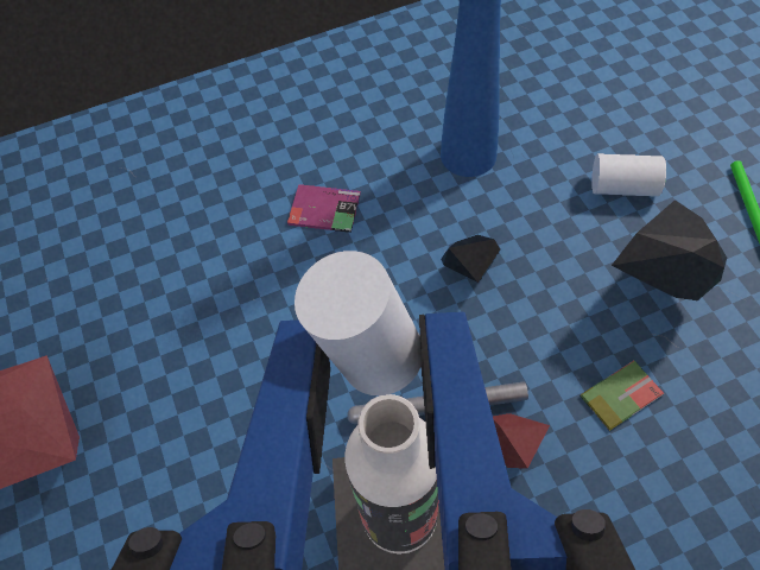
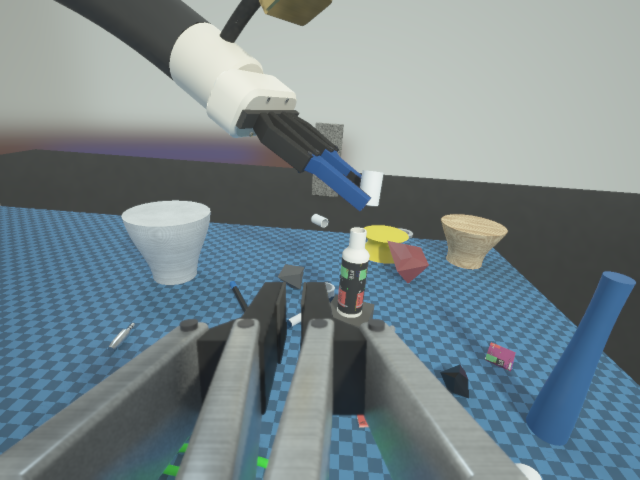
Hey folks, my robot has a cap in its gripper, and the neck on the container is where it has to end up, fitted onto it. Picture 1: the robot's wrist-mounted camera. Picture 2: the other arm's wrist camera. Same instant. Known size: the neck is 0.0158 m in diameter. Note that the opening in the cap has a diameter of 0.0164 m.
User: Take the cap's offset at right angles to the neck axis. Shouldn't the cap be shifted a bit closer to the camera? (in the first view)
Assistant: Yes
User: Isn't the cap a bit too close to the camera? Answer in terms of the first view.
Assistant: No
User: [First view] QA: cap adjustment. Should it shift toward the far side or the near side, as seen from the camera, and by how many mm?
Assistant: Near side, 5.9 mm
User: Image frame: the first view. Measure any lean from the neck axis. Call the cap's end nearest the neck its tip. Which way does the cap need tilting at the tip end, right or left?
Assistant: Left
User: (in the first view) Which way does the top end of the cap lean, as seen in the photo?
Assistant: Left
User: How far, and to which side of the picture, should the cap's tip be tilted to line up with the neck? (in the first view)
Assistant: 12.2° to the left
